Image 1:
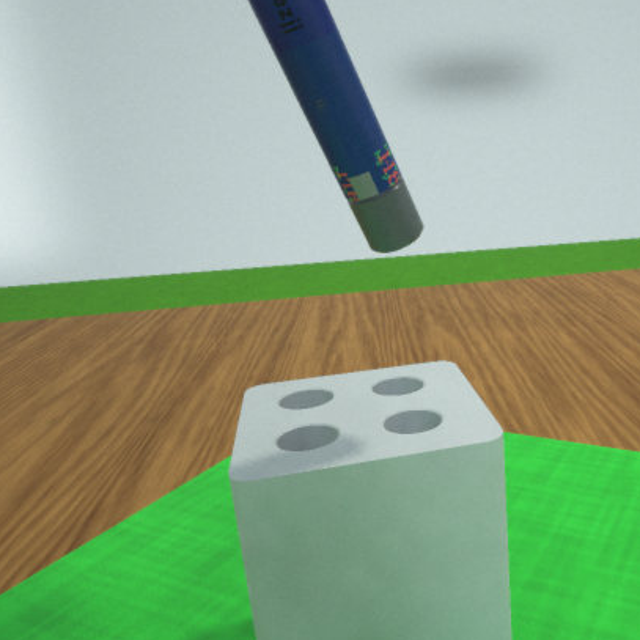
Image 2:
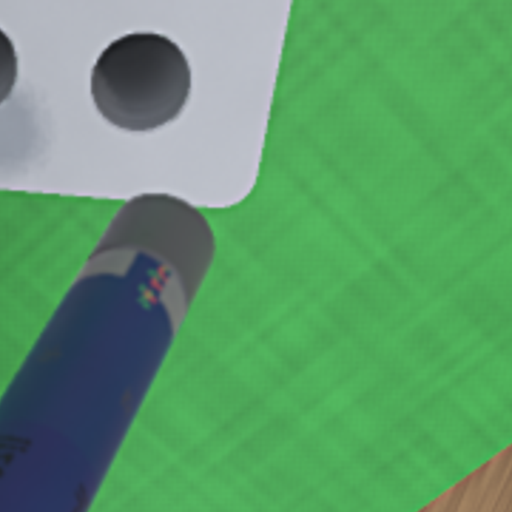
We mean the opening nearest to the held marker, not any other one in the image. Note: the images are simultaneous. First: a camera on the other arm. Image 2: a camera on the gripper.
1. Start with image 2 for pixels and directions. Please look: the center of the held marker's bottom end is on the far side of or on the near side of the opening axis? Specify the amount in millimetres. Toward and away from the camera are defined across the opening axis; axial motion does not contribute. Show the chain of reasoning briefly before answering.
Image 2: leading end at [164, 237], opening at [140, 83]
Image 1: leading end at [398, 239], opening at [412, 420]
Let g be the gap along the axis, d the offset away from image 2's camera, and s the offset to the right in image 2
s ≈ -2.2 mm
In image 2 it looks 18.3 mm out along the axis: 0.31 g + 0.95 d + 0.02 s = 18.3
In image 1 it looks 41.1 mm out along the axis: 0.91 g - 0.35 d + 0.2 s = 41.1
Solving: g = 47.2 mm, d = 3.9 mm
So: 3.9 mm to the far side
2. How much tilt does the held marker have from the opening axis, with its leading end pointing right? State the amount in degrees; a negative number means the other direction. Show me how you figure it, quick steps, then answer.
Leading end at [164, 237]
30 mm back along its center line: [84, 380]
If it were straight, that would be at [193, 352]
The difference has a component of 114.7 px left
At about 9.55 px/mm, that's 114.7 / 9.55 = 12.0 mm
Its rear end leans asin(12.0 / 30) = 24° that way, so its leading end points right
So: +24
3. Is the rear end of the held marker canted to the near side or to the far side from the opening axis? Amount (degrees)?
3° to the far side
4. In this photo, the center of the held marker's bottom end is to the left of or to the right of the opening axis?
Left
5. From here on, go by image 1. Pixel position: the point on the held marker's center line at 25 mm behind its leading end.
[351, 138]
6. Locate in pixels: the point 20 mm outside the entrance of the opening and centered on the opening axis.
[406, 345]
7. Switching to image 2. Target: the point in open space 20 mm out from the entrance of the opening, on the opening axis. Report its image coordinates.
[153, 127]
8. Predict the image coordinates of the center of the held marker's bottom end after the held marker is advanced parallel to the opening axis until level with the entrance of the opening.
[133, 113]
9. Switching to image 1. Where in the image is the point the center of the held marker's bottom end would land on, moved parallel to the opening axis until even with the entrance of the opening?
[413, 427]
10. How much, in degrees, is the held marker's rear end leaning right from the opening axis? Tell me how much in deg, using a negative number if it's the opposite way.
-19
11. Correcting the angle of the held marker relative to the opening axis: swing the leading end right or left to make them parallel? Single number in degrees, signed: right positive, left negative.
-19
